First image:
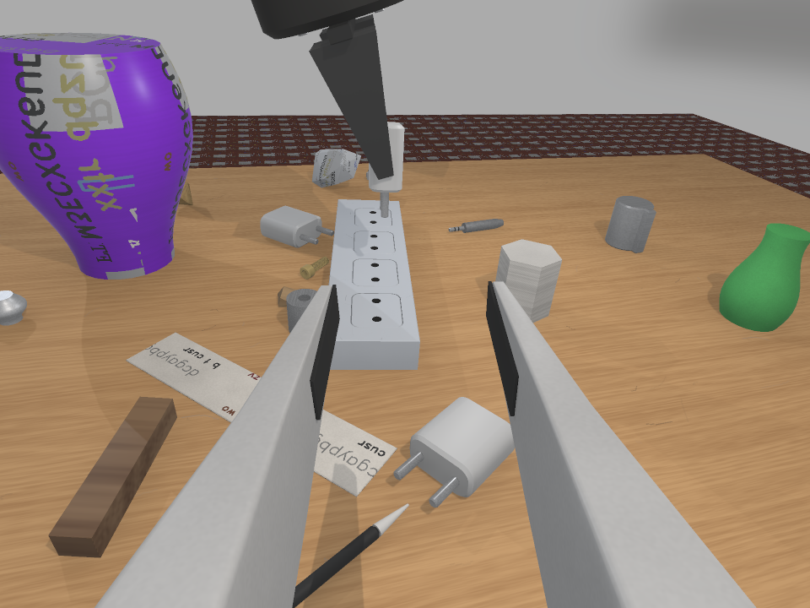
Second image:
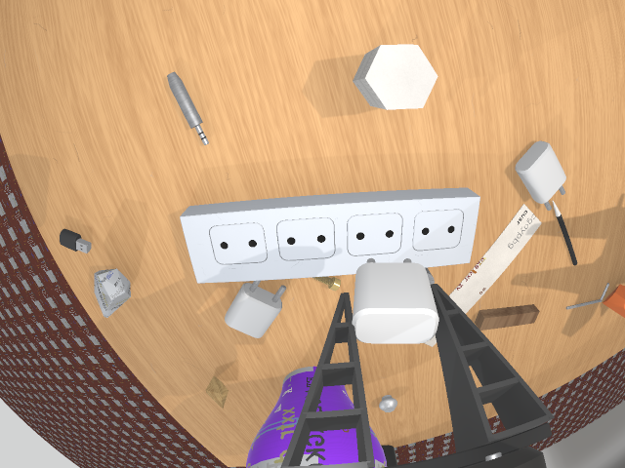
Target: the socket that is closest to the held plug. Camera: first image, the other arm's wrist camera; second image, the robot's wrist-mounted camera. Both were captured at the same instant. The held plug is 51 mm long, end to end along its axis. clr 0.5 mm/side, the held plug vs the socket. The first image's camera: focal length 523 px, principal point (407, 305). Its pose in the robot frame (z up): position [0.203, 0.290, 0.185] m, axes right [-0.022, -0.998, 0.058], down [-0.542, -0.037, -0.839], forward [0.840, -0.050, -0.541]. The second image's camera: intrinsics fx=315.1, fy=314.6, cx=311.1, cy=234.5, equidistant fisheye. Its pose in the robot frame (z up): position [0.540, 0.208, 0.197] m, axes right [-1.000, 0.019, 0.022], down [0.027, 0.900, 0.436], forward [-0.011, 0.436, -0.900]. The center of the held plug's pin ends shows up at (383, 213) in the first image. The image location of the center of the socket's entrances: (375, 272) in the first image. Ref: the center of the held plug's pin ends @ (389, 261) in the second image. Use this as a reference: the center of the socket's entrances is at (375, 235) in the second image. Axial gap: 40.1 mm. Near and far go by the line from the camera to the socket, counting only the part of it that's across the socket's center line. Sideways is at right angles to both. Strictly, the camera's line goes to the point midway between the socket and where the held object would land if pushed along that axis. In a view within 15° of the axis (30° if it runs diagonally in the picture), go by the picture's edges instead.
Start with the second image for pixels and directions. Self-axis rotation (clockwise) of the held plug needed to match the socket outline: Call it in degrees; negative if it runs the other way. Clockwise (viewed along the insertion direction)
0
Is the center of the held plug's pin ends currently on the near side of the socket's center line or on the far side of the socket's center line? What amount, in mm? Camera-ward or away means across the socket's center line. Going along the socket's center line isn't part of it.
near side, 4.2 mm
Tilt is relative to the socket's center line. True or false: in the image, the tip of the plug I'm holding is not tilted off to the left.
True
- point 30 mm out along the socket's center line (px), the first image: (376, 229)
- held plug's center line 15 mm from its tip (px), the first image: (384, 188)
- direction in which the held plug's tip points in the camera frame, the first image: [-0.05, 0.92, 0.38]
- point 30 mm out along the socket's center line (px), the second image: (385, 258)
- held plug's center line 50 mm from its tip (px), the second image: (395, 327)
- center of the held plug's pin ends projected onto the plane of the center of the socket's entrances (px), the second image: (374, 229)
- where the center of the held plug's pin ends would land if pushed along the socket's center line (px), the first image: (381, 271)
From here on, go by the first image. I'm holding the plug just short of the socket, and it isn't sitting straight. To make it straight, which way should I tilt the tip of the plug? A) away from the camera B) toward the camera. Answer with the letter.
A
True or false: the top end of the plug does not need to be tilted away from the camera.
True
